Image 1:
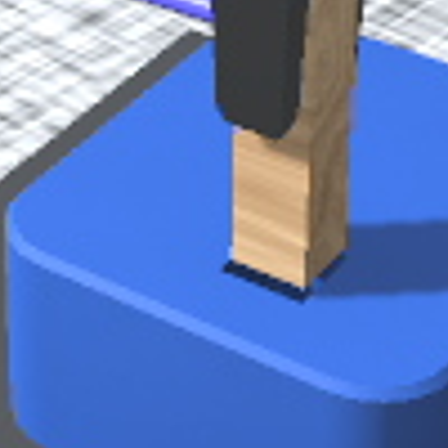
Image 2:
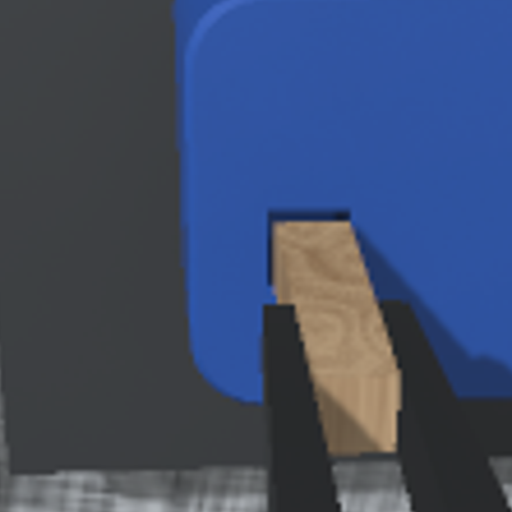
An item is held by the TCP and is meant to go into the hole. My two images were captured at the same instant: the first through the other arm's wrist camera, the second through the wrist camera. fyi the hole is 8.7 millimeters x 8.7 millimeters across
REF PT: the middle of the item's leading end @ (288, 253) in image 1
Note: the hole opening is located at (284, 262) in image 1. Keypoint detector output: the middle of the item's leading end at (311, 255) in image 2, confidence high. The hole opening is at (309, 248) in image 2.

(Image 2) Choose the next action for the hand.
It's lined up and straight, so push it straight in.
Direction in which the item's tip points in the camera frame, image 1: [0.04, 0.90, 0.44]
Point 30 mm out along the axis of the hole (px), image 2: (348, 398)
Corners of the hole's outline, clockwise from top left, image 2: (267, 211), (351, 208), (349, 284), (267, 287)
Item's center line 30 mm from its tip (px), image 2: (351, 407)
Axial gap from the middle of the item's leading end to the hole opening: 1.2 mm
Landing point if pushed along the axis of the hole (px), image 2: (310, 250)
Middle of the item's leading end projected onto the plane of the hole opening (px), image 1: (287, 263)
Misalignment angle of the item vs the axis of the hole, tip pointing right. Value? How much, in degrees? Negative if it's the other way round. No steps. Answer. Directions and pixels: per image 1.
0.0
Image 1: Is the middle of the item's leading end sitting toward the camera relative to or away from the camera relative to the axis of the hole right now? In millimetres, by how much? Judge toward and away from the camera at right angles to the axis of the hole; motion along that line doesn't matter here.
0.0 mm
